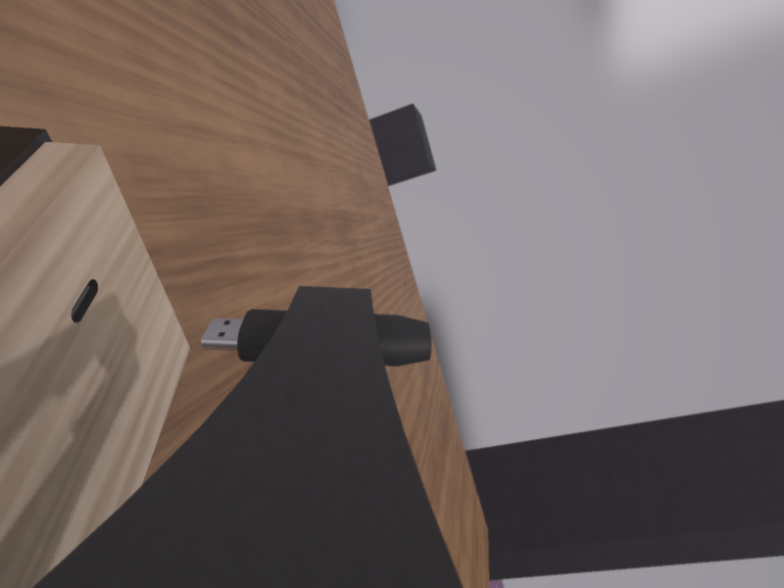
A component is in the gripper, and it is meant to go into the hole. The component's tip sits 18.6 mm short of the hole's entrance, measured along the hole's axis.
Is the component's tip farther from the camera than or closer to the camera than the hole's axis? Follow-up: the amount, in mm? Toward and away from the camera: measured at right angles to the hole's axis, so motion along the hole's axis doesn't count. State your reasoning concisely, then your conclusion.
Tip at (207, 333), hole at (85, 300)
Gap along the axis ≈ 18.6 mm
Pushed straight in, it lands at (104, 329)
Its miss has a component of 21.9 px farther from the camera
Scale that way ≈ 3.35 px/mm
Offset = 21.9 / 3.35 = 6.5 mm
=> farther, 6.5 mm
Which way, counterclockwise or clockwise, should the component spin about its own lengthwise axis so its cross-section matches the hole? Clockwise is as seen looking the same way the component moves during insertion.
counterclockwise
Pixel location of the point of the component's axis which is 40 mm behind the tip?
(417, 340)
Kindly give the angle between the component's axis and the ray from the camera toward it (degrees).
72°
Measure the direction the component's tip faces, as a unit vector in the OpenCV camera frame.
[-1.00, -0.04, -0.07]
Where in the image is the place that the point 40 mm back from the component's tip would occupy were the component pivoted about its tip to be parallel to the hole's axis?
(417, 340)
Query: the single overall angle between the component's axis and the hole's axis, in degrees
0°
